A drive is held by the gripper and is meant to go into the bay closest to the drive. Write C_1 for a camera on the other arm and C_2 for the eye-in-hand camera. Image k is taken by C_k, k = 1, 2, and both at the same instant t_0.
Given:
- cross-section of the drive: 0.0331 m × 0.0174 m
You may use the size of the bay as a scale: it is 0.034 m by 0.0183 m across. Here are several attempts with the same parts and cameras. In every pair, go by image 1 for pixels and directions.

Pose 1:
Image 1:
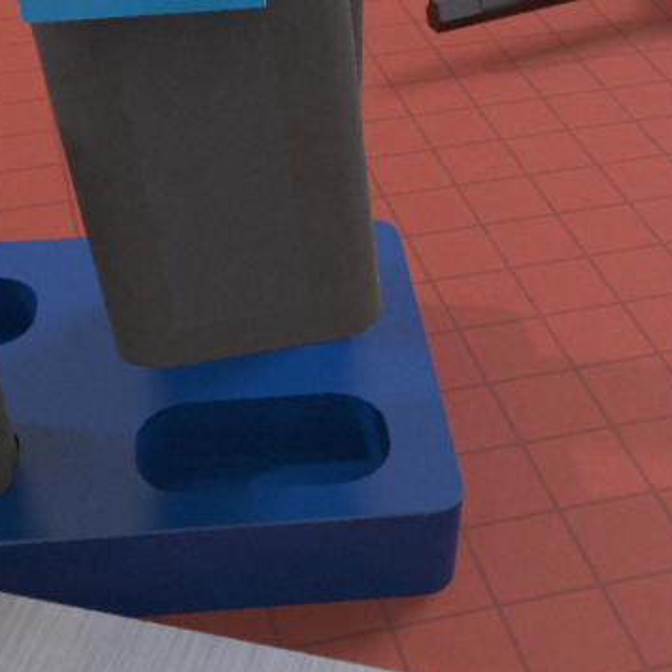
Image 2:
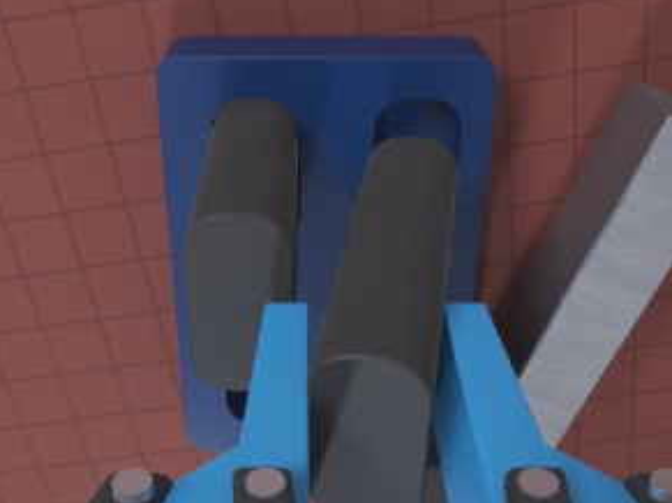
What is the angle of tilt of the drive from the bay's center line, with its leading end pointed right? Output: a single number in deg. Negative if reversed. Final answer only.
6.2
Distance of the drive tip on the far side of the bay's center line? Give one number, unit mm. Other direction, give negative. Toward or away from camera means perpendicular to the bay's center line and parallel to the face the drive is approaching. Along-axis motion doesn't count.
2.8
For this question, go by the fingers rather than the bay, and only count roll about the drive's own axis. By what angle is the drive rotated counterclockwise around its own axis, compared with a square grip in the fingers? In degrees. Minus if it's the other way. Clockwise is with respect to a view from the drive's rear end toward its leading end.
0.6
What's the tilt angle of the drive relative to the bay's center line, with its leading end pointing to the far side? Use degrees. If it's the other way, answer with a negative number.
-10.4
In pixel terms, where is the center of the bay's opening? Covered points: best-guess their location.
(262, 441)
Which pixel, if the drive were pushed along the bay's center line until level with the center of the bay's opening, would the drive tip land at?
(255, 428)

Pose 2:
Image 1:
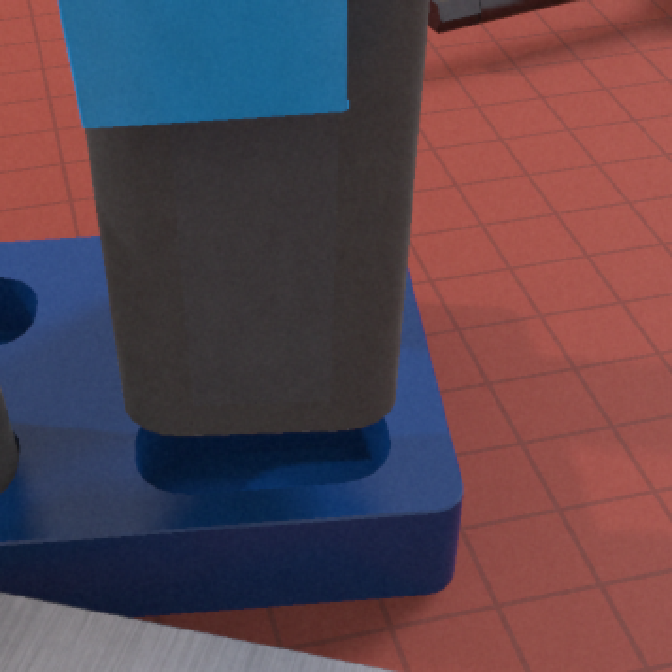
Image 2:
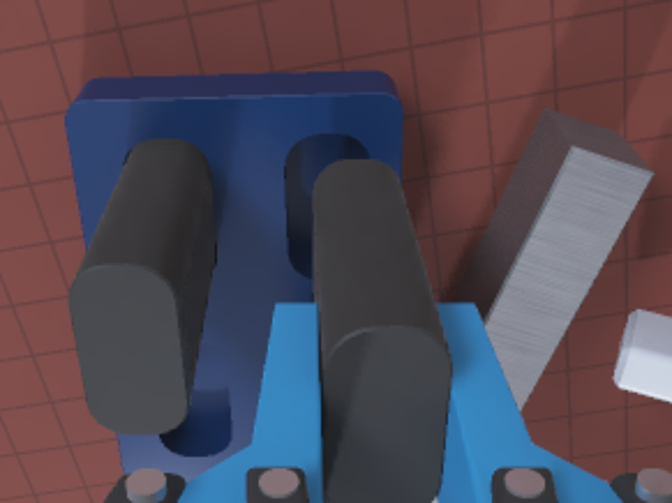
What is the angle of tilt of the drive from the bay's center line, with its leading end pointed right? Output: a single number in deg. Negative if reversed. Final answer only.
-1.4
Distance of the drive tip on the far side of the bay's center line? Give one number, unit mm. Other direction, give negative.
-5.1
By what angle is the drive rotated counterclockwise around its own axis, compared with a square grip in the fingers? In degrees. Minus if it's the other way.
0.0
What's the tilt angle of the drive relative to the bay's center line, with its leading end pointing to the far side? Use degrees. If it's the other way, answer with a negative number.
0.5
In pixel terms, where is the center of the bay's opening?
(262, 441)
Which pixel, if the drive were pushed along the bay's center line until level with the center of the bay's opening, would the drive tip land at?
(264, 467)

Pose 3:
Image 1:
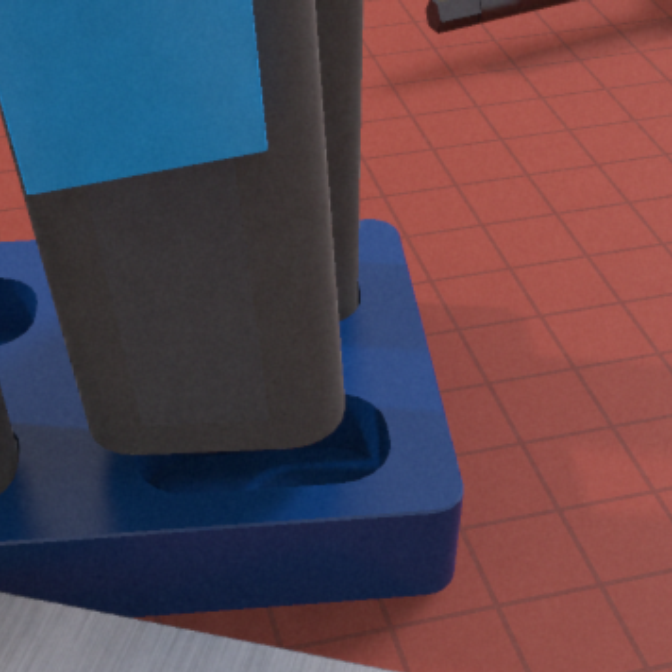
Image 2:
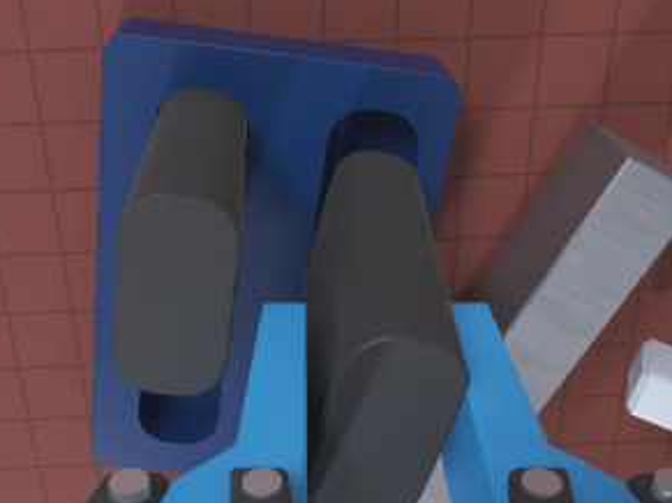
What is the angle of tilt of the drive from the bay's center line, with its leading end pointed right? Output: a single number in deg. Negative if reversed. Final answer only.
3.6
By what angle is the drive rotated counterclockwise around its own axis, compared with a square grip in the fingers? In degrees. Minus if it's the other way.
-14.7
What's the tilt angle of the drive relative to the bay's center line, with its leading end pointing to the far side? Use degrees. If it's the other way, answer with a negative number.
-1.9
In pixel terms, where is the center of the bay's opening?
(262, 441)
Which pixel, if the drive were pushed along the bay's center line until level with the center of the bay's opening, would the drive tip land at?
(220, 442)
